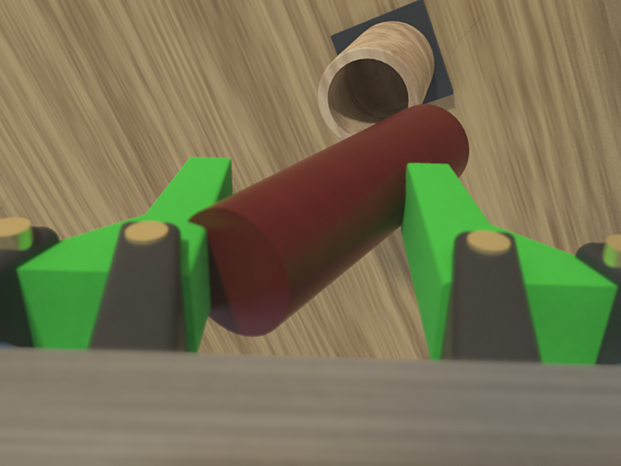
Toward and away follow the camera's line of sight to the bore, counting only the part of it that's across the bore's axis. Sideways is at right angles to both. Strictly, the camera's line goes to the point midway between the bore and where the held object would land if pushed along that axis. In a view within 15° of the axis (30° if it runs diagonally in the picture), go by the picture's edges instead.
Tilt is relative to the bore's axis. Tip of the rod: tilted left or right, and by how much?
Right by 17°

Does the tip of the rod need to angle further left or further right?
Further left

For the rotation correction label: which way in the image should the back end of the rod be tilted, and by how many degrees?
Right, 17°

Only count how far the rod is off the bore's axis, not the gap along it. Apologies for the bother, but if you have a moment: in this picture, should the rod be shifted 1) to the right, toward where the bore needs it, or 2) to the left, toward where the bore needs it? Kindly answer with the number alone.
2

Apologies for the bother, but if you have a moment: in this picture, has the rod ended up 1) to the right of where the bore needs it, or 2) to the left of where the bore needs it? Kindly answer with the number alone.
1
